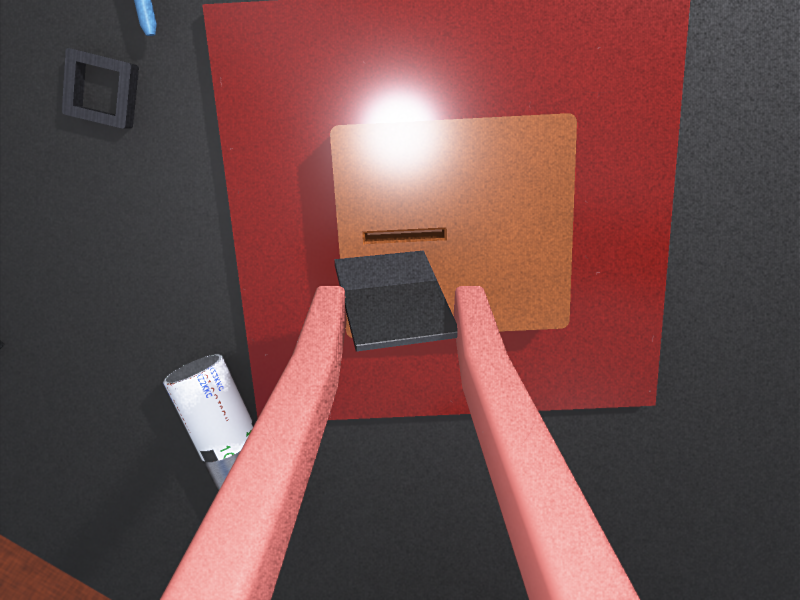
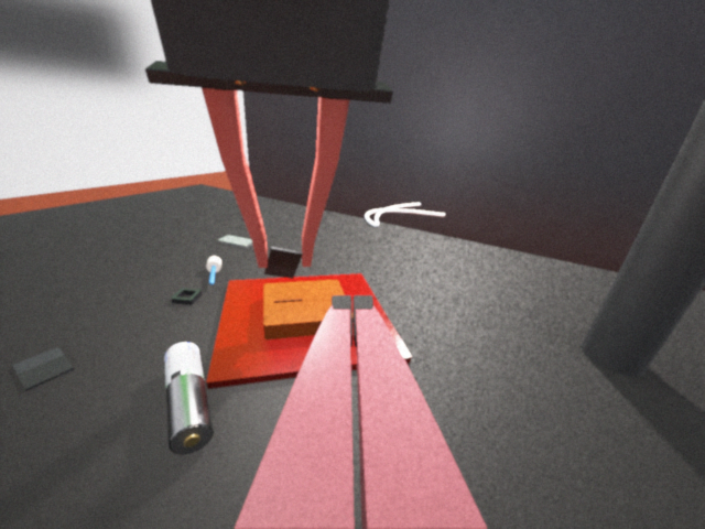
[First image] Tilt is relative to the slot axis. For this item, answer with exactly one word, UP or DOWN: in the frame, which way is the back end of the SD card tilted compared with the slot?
DOWN
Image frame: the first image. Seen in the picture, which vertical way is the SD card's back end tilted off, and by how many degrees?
Down, 24°
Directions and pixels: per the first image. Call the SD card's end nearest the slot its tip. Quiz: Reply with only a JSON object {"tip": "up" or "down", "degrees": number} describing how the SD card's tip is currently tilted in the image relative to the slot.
{"tip": "up", "degrees": 24}
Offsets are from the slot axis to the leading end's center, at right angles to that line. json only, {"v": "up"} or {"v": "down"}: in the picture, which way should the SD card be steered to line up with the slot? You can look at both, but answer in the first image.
{"v": "up"}
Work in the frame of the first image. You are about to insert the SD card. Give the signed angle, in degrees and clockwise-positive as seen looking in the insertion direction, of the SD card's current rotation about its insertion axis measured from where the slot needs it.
+3°
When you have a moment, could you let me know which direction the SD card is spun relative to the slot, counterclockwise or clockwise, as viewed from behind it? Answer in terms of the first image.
Clockwise
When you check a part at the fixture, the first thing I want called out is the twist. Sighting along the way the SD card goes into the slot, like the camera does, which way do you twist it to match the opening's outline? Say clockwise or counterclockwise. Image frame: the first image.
counterclockwise
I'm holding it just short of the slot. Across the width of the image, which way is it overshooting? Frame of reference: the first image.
To the left.
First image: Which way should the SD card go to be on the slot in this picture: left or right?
right
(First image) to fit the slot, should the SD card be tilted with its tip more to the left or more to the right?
right
